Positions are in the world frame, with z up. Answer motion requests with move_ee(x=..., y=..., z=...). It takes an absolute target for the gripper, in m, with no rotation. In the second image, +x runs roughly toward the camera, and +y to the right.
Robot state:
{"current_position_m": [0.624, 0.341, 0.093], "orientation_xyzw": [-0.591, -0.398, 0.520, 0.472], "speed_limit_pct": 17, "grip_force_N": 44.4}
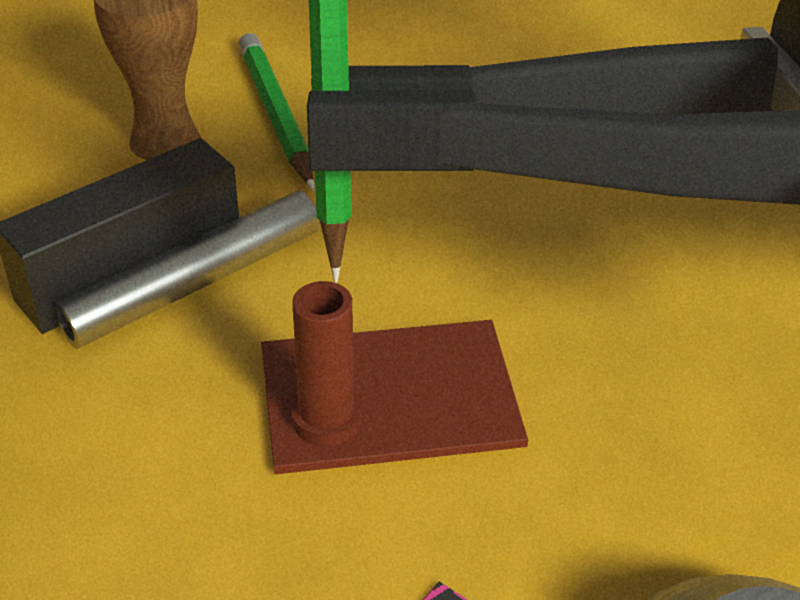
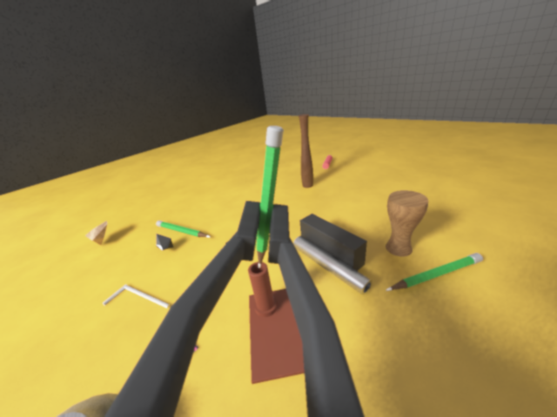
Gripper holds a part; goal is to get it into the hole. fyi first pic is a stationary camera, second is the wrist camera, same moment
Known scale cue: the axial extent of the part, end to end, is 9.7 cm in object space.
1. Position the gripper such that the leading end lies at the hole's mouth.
move_ee(x=0.620, y=0.339, z=0.089)

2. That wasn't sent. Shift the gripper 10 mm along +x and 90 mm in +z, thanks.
move_ee(x=0.634, y=0.341, z=0.183)
